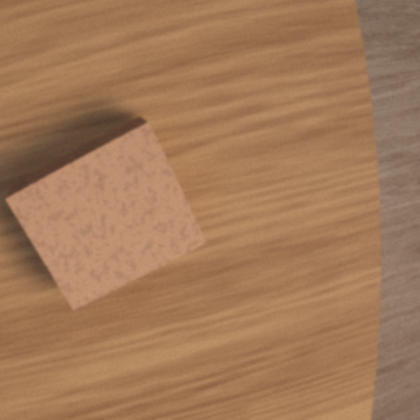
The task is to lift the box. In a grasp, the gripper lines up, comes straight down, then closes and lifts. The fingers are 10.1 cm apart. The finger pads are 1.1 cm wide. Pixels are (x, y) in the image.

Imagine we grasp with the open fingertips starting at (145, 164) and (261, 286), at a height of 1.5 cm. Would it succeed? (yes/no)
no
